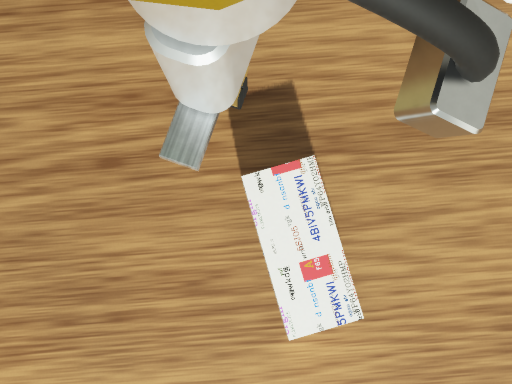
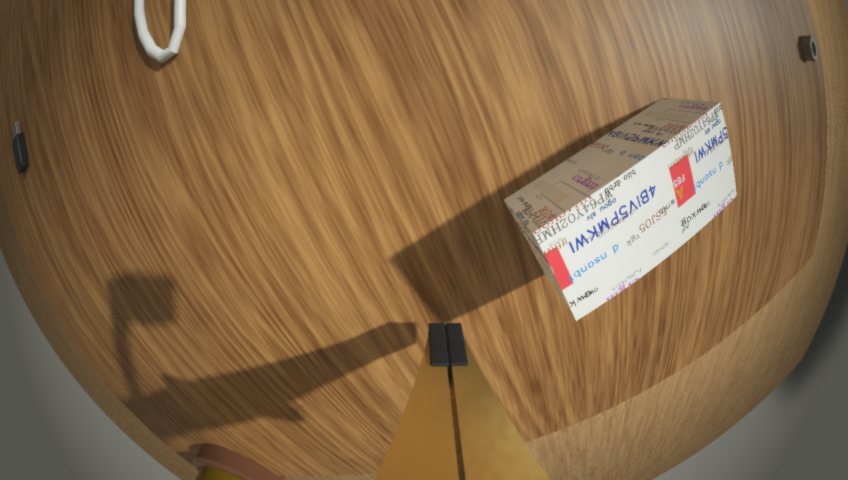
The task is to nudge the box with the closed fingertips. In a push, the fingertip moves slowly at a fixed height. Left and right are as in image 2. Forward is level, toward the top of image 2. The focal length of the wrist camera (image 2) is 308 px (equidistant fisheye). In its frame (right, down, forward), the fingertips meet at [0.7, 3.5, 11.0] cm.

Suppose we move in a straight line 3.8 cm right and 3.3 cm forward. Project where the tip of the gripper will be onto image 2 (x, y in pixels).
[557, 253]

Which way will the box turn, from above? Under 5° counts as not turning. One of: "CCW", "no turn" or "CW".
no turn

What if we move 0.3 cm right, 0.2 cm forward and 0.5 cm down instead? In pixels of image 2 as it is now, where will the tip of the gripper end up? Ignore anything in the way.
[450, 322]

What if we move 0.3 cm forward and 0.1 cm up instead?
[444, 329]
